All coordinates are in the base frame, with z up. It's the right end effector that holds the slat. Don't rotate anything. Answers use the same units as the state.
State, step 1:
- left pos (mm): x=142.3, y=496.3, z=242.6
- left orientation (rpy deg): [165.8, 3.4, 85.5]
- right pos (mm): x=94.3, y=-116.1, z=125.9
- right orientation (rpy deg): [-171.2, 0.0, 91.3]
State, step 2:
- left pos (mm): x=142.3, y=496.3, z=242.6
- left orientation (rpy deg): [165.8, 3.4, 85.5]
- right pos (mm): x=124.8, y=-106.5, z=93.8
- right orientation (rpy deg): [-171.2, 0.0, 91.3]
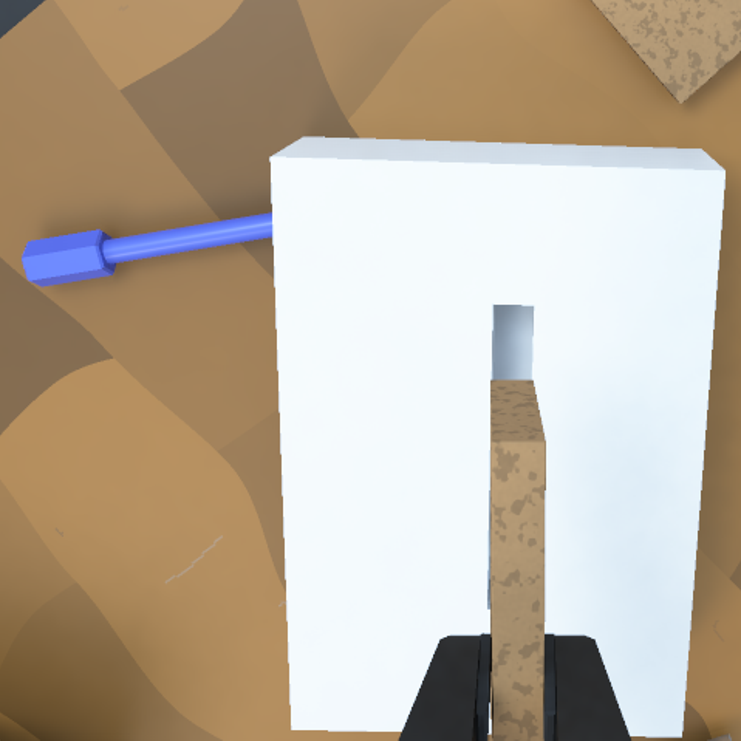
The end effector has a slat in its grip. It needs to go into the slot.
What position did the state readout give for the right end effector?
x=124.8, y=-106.5, z=93.8
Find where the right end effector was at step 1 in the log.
x=94.3, y=-116.1, z=125.9
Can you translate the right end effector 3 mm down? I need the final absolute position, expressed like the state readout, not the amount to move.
x=124.8, y=-106.5, z=90.8
